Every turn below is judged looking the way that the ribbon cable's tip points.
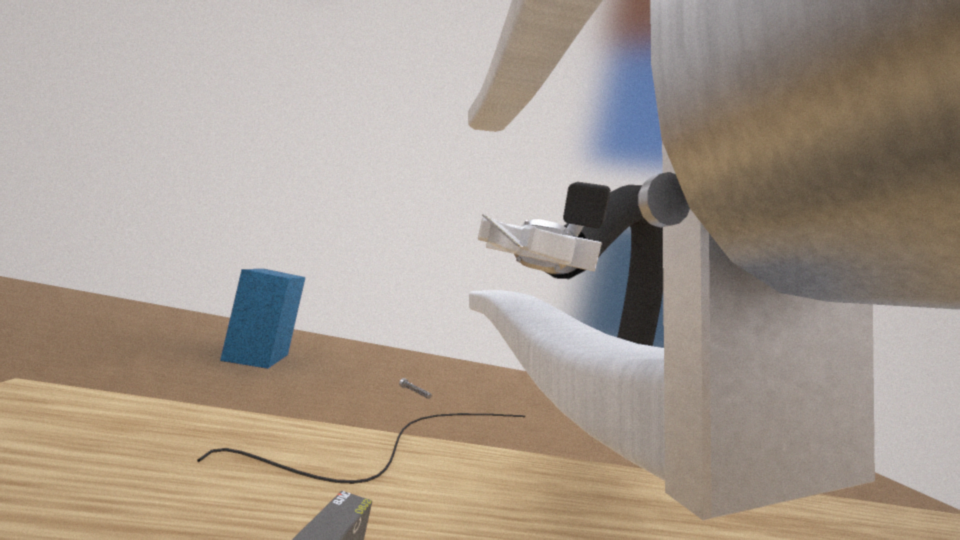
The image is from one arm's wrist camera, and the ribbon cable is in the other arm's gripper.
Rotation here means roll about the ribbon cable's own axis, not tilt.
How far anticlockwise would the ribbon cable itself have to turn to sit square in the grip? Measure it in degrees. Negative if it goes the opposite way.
-29

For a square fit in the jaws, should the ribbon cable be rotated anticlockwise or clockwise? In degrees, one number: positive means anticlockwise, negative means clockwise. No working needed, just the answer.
-29
